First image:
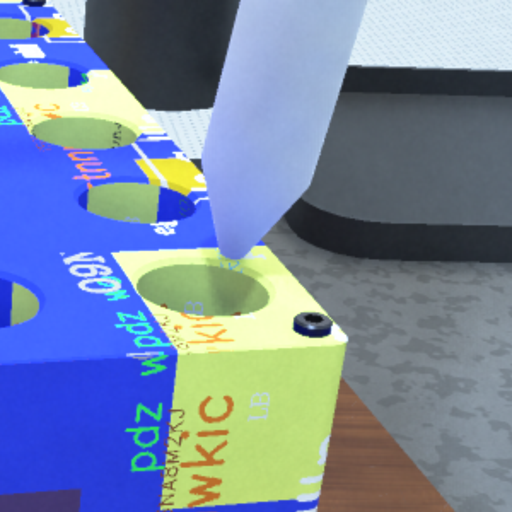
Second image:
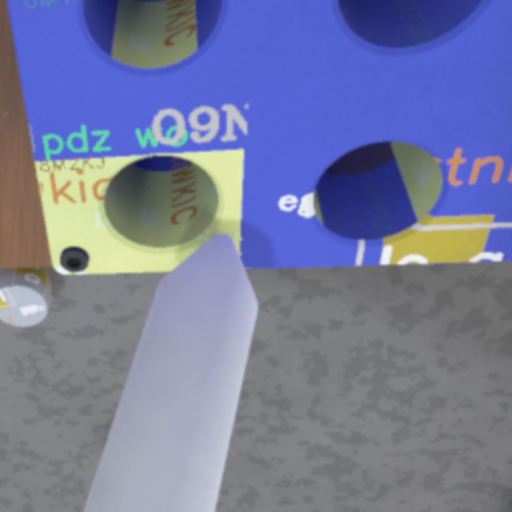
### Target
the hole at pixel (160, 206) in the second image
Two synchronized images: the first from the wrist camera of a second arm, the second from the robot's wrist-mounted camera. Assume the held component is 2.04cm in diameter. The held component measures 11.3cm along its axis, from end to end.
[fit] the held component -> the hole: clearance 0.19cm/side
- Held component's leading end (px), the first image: (232, 251)
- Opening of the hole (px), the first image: (203, 285)
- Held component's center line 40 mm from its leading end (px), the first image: (287, 58)
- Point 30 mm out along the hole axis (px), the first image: (222, 124)
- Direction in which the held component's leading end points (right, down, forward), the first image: [-0.14, 0.71, 0.69]
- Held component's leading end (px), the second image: (222, 242)
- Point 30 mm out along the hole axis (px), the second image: (158, 302)
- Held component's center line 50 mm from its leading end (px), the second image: (172, 426)
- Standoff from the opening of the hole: 0.7 mm
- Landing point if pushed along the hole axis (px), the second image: (221, 240)
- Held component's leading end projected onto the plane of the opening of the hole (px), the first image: (231, 255)

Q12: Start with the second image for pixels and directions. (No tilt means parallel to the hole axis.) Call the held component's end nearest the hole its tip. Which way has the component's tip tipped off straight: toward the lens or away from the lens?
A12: Toward the lens, by 3°.

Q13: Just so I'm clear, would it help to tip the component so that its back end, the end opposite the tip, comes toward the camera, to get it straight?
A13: Yes

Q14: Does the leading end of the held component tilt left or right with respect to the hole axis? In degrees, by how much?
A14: Right, 12°

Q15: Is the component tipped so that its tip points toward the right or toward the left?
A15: Its tip points toward the right.

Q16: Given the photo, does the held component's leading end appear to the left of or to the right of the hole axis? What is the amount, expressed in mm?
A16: Right, 12.8 mm

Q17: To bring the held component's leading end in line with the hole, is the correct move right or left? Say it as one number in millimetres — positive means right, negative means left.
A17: -12.8

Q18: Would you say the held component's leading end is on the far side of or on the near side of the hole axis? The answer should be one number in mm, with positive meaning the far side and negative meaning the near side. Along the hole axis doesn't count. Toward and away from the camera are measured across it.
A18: 10.0

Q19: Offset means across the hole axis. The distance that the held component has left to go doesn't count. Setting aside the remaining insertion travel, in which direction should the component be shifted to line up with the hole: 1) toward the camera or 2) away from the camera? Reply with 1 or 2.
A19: 1

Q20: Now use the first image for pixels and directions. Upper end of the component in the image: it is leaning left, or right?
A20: right
